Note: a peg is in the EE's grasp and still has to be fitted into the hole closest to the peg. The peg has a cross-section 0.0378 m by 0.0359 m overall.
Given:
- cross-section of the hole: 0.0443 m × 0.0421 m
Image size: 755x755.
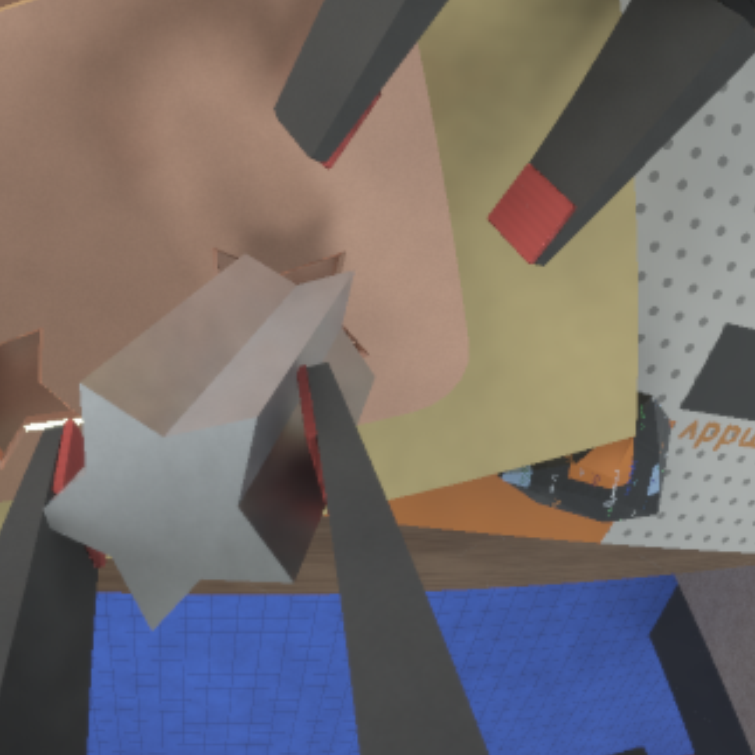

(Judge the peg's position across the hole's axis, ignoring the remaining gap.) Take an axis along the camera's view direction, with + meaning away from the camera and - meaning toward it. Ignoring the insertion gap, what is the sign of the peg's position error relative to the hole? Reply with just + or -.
-
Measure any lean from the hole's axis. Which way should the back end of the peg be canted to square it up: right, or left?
It should be canted right.
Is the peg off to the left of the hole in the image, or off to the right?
It's off to the right.
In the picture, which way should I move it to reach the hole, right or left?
left
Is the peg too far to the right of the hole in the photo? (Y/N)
Y
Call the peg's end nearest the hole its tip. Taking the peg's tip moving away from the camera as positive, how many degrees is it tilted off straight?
19.2°
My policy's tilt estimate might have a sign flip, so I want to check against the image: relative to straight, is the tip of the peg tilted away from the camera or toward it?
The tip is tilted away from the camera.
